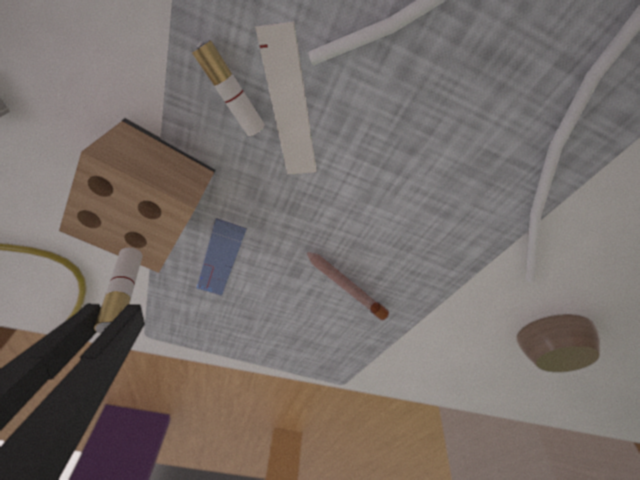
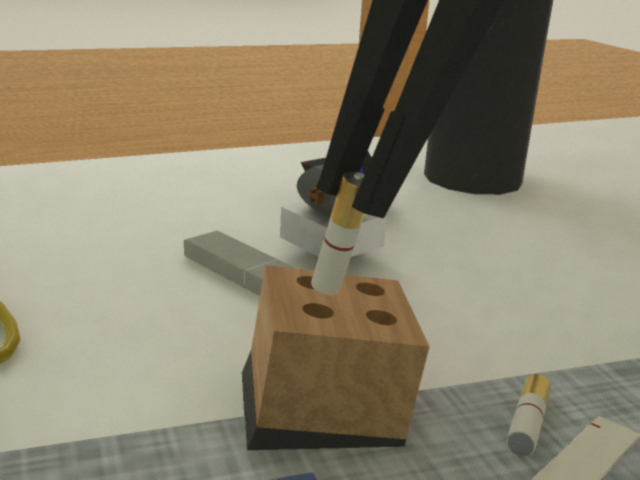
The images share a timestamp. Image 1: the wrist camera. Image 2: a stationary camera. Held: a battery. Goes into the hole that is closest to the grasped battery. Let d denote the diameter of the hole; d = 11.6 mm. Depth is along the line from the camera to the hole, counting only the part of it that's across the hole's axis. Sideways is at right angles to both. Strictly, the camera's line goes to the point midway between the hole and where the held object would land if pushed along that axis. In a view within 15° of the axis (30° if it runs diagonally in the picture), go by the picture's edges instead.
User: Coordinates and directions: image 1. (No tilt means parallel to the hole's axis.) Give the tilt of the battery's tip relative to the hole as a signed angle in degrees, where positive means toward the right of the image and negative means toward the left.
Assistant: -11°
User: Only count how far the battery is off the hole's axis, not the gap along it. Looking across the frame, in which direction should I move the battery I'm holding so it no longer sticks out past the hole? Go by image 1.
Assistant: To the left.
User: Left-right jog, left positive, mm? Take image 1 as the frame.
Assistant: 2 mm
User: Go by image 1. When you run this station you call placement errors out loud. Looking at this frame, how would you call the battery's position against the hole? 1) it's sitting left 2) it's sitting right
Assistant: 2
